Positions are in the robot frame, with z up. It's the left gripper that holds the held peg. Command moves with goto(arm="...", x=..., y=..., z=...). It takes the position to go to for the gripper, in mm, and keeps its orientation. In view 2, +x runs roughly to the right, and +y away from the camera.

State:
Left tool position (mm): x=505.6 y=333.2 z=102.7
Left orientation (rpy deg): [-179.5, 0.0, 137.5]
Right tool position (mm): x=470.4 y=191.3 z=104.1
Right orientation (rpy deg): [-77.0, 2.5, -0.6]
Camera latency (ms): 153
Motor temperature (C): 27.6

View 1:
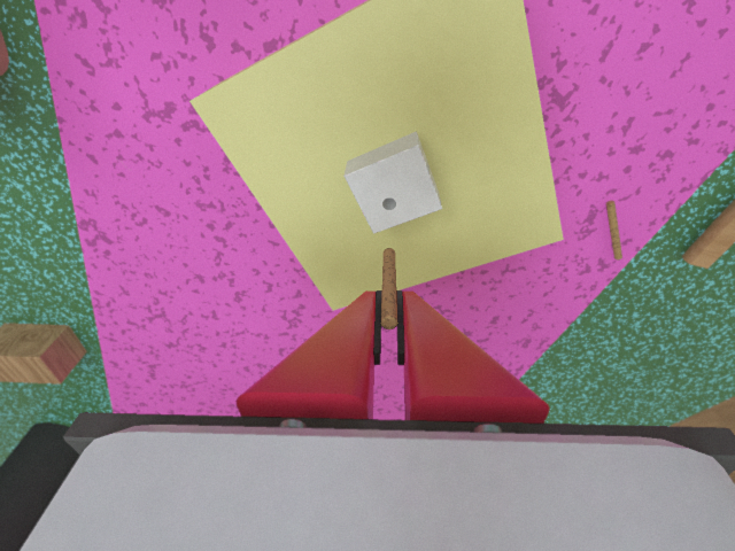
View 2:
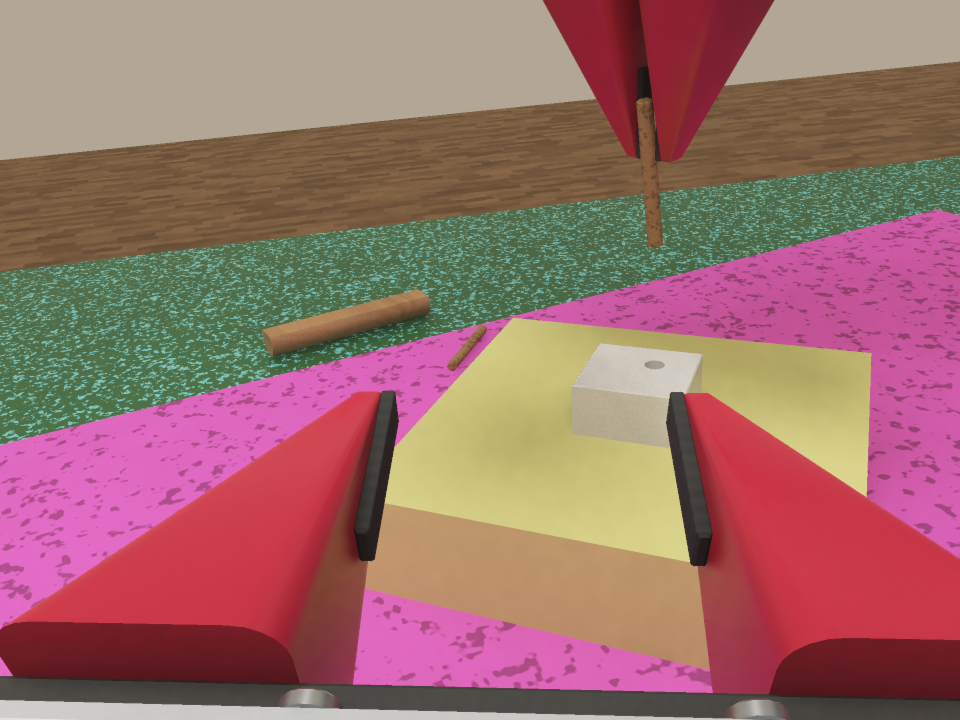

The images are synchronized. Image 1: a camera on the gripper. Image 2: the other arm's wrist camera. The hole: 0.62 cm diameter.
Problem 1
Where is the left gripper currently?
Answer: x=505.6 y=333.2 z=102.7
